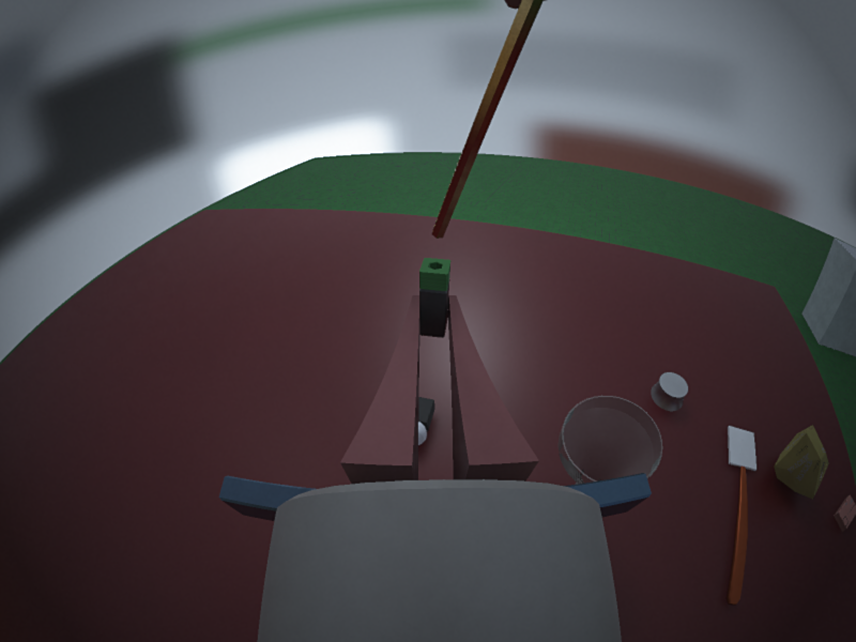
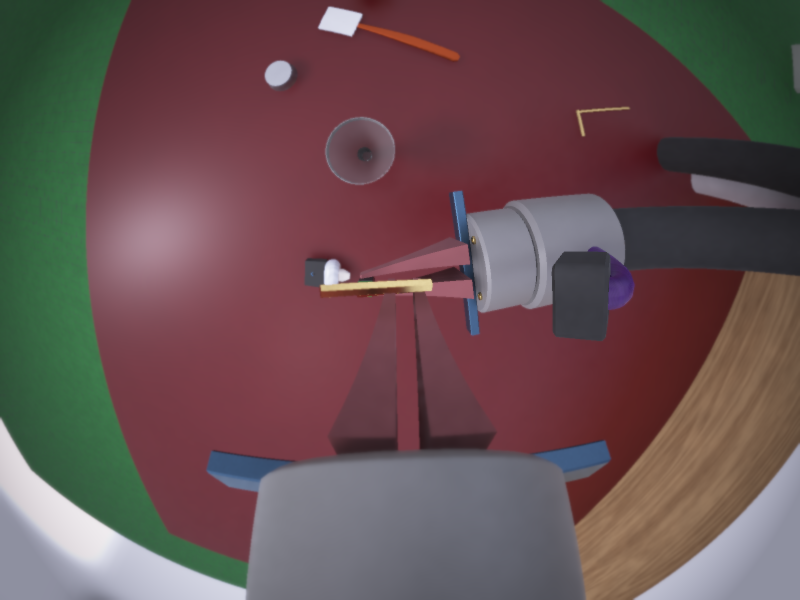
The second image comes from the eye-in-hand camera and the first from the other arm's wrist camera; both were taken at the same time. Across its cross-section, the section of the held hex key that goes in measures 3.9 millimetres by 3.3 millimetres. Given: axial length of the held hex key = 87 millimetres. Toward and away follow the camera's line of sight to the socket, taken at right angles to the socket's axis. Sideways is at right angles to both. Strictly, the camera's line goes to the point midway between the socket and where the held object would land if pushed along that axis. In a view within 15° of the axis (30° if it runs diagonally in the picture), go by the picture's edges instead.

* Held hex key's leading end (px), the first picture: (437, 234)
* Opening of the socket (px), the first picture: (435, 265)
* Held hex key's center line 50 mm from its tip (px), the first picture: (504, 67)
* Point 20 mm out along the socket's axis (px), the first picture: (437, 199)
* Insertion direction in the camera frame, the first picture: [-0.01, 0.79, 0.62]
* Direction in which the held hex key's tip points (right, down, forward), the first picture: [-0.23, 0.47, 0.85]
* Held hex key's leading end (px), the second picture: (359, 294)
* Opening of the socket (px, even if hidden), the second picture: (364, 290)
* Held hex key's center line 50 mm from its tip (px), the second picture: (387, 290)
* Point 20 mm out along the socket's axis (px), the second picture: (360, 300)
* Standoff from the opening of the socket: 0.9 cm
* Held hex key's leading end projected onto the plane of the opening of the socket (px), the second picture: (360, 290)
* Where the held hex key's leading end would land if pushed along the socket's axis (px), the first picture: (436, 262)

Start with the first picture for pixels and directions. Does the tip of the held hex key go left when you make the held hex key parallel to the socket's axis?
No

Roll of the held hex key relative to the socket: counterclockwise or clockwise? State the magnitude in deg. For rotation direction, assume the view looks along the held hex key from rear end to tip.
Hard to tell from this view: probably between 6 deg clockwise and 28 deg counterclockwise. A closer look or another angle would help.

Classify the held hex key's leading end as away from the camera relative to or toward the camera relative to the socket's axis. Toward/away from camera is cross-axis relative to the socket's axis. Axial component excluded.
Away

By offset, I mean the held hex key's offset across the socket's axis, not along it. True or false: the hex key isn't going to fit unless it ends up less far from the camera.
True

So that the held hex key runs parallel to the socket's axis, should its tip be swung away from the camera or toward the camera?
Toward

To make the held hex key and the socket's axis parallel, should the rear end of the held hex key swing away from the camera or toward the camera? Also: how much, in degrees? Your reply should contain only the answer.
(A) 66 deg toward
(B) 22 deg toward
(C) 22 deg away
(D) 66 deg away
C

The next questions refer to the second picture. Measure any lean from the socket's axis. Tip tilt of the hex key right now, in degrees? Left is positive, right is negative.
+11°

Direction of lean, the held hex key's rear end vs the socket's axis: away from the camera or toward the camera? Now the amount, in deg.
Toward, 23 deg

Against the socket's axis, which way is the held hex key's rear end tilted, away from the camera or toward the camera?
Toward
